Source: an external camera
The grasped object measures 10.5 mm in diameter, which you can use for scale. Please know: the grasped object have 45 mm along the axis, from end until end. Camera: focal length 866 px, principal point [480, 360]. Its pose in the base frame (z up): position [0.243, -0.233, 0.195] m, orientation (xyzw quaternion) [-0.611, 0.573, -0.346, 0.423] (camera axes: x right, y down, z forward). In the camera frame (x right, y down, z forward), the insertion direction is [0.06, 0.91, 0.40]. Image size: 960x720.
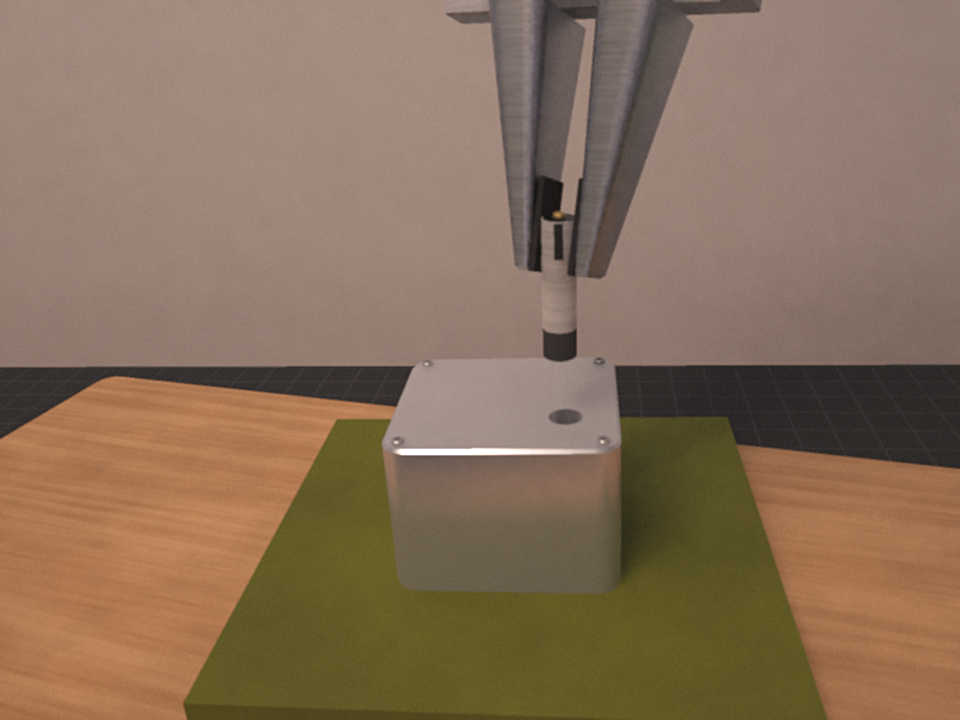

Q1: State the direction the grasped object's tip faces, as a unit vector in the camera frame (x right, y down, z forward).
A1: [0.04, 0.91, 0.41]

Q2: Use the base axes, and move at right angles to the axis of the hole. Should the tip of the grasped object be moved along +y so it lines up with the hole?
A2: No

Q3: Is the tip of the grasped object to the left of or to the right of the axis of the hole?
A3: Left

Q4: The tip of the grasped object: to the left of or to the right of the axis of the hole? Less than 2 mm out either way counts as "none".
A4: none

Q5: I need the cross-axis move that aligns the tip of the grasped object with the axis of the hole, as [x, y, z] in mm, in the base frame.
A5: [2.6, -1.2, 0.0]

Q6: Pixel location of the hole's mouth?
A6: [565, 416]

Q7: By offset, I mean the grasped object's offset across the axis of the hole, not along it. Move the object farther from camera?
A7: Yes

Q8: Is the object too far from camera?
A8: No

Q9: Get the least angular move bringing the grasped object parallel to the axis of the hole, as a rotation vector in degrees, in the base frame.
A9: [-1, 0, 0]

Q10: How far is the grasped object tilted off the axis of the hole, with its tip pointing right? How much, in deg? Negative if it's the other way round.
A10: -1.0

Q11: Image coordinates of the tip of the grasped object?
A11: [560, 355]

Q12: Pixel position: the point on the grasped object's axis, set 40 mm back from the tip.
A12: [559, 230]

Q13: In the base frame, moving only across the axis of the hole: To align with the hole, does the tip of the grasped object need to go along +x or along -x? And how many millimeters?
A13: +x, 3 mm

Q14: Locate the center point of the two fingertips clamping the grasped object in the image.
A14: [559, 274]

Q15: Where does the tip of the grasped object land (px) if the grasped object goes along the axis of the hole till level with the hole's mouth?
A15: [561, 420]
